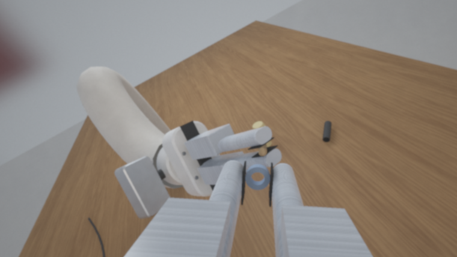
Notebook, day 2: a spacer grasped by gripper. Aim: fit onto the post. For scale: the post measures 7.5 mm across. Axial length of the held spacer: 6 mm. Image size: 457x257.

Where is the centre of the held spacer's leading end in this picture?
(257, 175)
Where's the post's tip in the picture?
(262, 152)
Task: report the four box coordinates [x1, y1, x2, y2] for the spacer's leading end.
[245, 164, 269, 186]
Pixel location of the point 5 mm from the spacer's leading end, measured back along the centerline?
(257, 178)
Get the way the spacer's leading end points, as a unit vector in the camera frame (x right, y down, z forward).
[0.03, -0.26, 0.96]
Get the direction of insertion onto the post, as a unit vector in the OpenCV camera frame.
[0.03, -0.21, 0.98]
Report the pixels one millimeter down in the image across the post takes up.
1.1
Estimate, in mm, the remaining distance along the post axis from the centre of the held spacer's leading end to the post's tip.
Hard to tell from nearly end-on: probably 45 to 69 mm. A side view would help.
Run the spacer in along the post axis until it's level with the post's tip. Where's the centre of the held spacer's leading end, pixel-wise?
(259, 151)
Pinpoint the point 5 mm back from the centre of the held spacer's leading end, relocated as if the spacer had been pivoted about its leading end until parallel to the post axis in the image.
(257, 178)
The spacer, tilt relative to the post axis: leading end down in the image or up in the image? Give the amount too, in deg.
Hard to tell from this view: probably between 30° up and 8° down. I'd look again from closer, or from another side.
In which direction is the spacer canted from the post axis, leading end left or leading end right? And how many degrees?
Unclear from this view: probably between 18° left and 19° right. A closer look or another angle would help.
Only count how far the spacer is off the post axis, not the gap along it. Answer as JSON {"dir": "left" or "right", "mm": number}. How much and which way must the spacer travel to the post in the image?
{"dir": "right", "mm": 3.2}
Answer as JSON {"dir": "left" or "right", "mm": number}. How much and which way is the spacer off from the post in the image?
{"dir": "left", "mm": 3.2}
